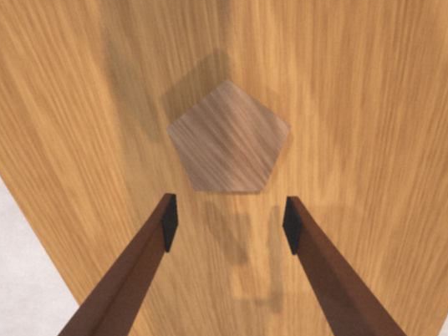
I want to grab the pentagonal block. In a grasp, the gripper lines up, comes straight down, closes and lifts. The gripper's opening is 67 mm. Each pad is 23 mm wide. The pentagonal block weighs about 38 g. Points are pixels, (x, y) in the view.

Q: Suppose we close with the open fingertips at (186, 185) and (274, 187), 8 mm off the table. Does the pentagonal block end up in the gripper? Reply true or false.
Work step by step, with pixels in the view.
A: Way in: clear.
The fingers overlap it by 7 mm from their tips.
Width at the pads: 56 mm
Once gripped, the pads press on it about 20° from head-on.
Weight: about 38 g
Center of mass: (228, 143), 30 mm horizontally from the middle of where it's gripped
The pads can hold that.
Answer: true
